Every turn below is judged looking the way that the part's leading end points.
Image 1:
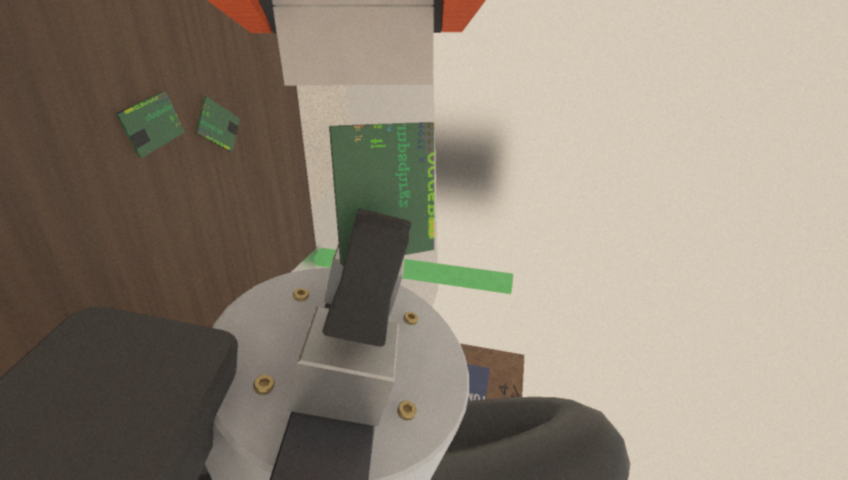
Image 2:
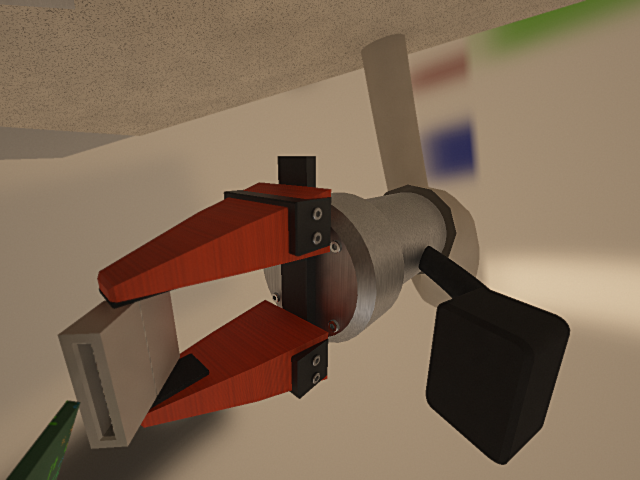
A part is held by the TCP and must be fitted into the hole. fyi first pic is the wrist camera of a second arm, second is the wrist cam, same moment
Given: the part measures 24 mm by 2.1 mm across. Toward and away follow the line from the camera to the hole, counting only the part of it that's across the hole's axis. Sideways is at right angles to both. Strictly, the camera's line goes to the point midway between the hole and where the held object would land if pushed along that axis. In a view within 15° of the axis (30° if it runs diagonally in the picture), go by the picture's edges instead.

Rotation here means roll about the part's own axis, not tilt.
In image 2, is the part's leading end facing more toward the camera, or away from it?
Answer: Away
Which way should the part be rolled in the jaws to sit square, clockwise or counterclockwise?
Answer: Counterclockwise
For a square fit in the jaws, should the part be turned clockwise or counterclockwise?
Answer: Counterclockwise
